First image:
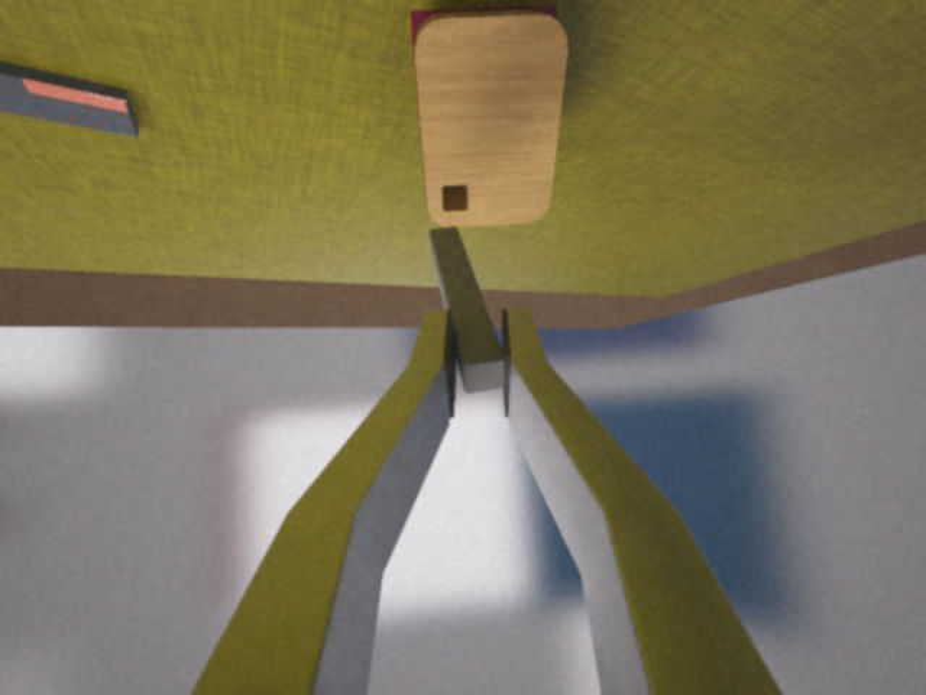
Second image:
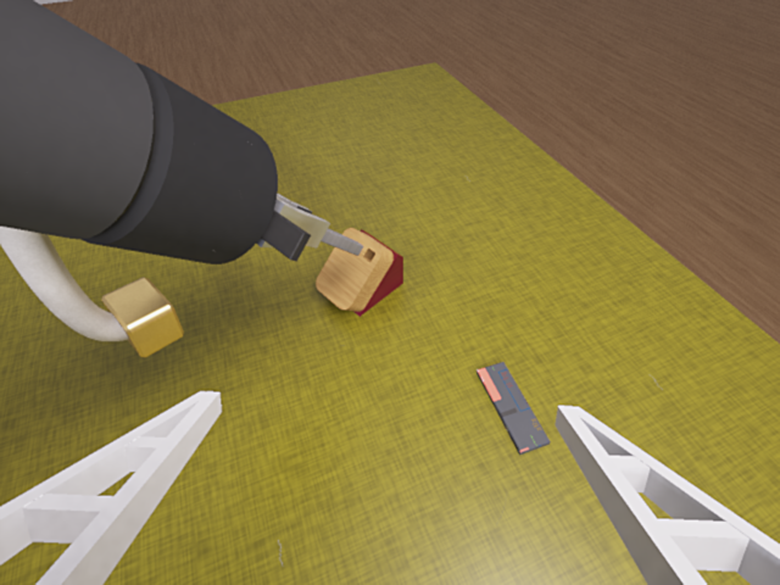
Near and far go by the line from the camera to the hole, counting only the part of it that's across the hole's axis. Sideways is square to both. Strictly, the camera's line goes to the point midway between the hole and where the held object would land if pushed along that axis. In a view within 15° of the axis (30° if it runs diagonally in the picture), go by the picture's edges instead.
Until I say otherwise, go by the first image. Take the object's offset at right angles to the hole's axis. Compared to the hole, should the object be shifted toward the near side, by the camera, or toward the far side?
Toward the near side, 2.4 mm.
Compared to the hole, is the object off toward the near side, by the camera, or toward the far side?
Toward the far side, 2.4 mm.
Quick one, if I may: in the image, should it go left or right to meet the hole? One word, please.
right
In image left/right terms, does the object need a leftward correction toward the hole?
No
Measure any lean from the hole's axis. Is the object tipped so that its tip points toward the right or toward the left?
Its tip points toward the left.
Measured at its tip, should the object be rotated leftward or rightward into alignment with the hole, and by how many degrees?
Rightward, 5.7°
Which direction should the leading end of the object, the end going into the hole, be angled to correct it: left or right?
right
